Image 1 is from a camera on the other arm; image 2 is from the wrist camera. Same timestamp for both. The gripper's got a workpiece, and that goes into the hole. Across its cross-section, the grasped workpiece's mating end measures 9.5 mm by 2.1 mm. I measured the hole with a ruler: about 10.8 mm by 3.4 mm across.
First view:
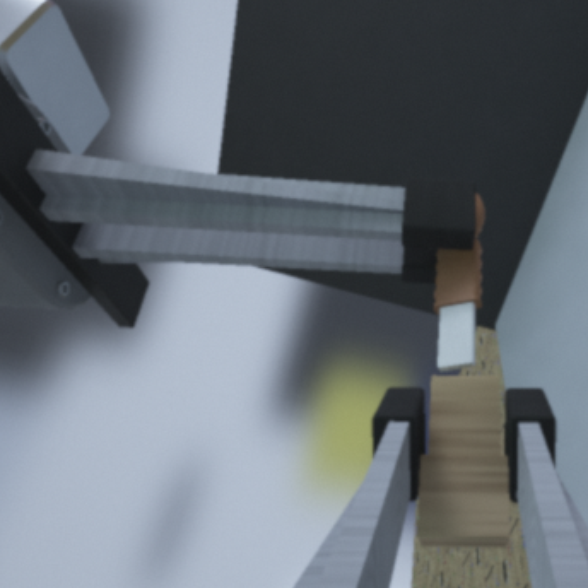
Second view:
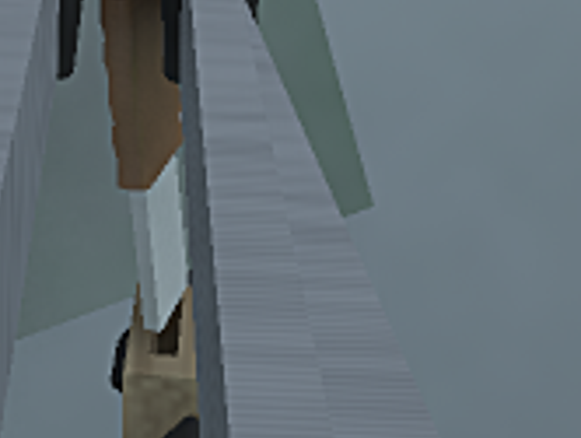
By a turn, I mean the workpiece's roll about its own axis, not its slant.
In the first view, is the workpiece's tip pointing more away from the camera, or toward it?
Toward

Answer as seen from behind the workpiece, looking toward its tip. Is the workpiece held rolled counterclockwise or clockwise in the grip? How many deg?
23° clockwise
